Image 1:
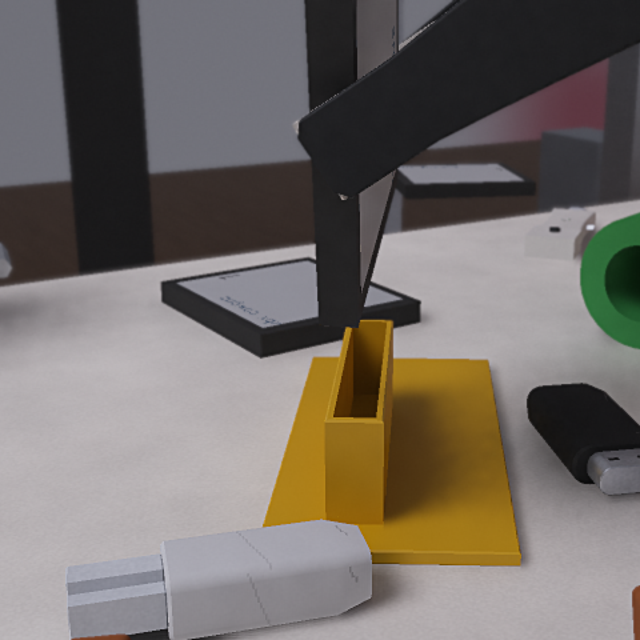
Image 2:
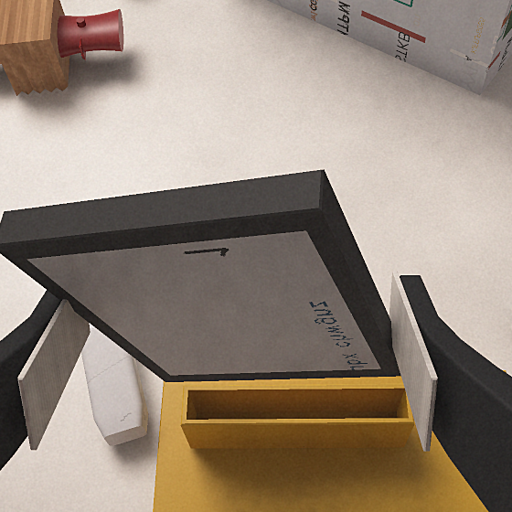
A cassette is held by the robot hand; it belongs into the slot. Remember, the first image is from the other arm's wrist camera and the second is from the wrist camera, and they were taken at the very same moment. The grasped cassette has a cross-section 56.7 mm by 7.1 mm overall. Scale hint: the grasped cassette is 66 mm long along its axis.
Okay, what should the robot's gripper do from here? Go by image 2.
Swing the cassette's rear end 17° right, pivoting on its leading end. Twist it 6° counterclockwise, as seen from its rear end. Move the cassette 0.41 cm right. Then guide it straight in.
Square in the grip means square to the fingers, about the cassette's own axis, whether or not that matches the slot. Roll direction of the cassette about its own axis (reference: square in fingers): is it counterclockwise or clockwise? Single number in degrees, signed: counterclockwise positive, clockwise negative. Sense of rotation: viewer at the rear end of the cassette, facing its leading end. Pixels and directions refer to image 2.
-5
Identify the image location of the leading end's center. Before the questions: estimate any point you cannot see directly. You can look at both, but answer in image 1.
(362, 246)
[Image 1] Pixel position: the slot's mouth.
(363, 363)
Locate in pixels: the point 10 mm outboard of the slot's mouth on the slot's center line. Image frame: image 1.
(363, 318)
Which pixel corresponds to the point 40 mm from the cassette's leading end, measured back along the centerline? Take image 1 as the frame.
(359, 53)
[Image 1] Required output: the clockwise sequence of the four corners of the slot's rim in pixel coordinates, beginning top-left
(353, 321), (387, 321), (376, 418), (332, 417)
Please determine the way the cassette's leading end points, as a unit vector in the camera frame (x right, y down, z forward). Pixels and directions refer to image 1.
[-0.02, 0.82, 0.57]
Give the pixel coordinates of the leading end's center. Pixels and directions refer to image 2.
(278, 365)
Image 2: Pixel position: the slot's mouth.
(296, 403)
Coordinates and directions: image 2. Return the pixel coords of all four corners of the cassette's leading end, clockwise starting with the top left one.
(170, 355), (402, 345), (402, 376), (166, 382)
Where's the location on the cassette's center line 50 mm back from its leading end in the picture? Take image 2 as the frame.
(188, 260)
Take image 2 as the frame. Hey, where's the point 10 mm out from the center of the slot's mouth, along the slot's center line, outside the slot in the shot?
(296, 390)
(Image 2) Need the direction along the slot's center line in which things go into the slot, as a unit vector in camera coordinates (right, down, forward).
[0.05, 0.53, 0.85]
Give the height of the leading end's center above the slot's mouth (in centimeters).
2.65 cm
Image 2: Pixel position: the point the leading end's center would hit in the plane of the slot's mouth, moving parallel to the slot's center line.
(280, 404)
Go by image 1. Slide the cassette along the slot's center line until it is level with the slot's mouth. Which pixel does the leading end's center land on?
(362, 370)
